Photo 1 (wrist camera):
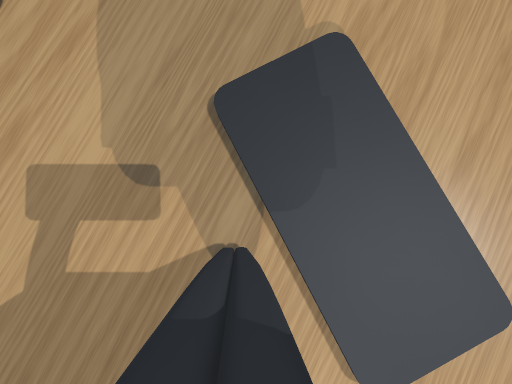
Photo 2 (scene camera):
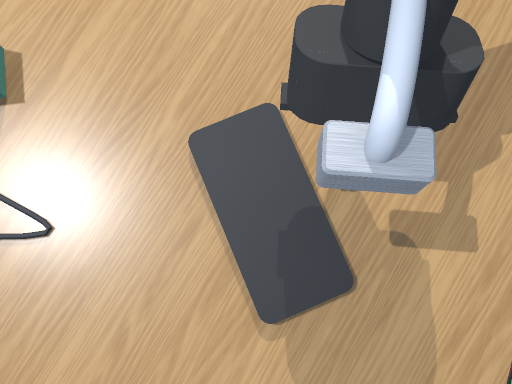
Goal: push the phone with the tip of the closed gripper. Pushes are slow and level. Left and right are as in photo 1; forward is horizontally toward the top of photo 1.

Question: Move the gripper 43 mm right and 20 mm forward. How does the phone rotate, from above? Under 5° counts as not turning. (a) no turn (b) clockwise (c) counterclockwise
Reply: a

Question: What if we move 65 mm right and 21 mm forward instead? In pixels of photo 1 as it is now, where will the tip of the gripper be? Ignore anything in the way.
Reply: [384, 214]

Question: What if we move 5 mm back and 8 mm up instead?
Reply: [233, 279]

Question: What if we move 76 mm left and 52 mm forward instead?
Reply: [68, 146]

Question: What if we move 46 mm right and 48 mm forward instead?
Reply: [339, 152]

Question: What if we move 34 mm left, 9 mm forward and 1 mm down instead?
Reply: [157, 241]
